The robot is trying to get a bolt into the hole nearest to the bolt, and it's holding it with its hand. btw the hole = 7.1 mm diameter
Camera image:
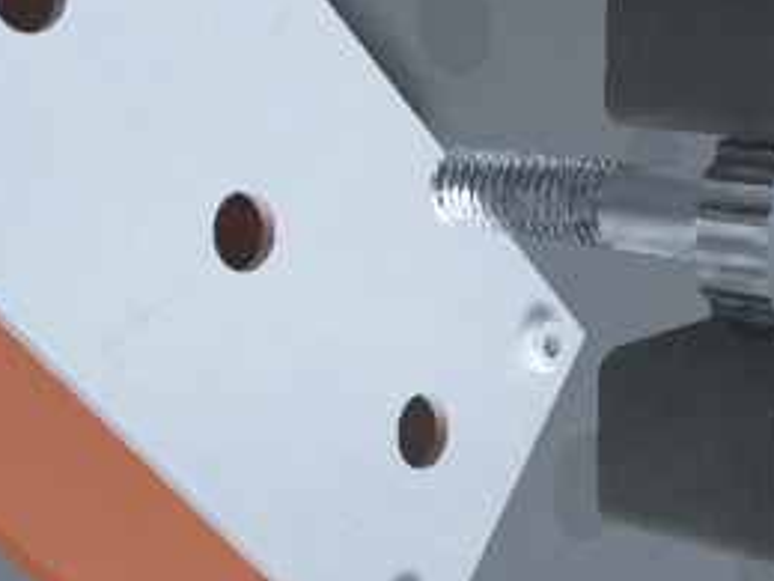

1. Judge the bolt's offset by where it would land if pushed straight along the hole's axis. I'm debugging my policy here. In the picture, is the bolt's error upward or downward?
Upward

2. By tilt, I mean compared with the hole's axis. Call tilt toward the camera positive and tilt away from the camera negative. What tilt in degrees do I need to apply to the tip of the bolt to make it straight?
-2°

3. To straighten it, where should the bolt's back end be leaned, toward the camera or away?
It should be leaned toward the camera.

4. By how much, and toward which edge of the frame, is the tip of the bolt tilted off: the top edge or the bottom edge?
8° toward the top edge

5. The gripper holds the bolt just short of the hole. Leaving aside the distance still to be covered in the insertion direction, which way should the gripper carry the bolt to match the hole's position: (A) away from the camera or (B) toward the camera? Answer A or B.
A
